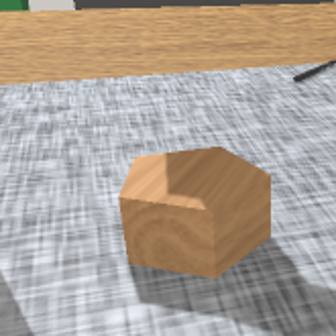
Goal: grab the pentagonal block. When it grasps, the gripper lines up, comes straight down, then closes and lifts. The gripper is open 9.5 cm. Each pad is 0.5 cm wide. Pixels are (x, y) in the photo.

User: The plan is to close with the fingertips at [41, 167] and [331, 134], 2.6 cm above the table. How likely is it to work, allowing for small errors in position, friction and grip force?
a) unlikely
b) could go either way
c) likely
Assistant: a
